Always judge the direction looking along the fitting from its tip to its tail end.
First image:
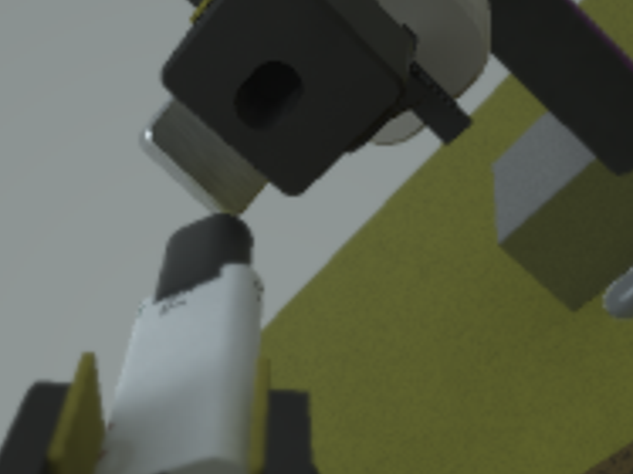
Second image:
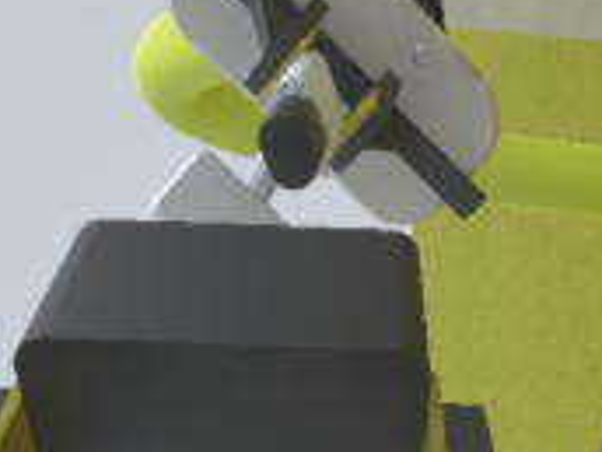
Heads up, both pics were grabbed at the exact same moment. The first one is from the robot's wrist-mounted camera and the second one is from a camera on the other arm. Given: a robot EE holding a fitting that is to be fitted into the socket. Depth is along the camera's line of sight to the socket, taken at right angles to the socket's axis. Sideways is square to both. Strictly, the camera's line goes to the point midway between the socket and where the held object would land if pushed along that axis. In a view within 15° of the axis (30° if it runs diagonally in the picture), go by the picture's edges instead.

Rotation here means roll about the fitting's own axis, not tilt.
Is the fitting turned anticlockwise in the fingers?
no
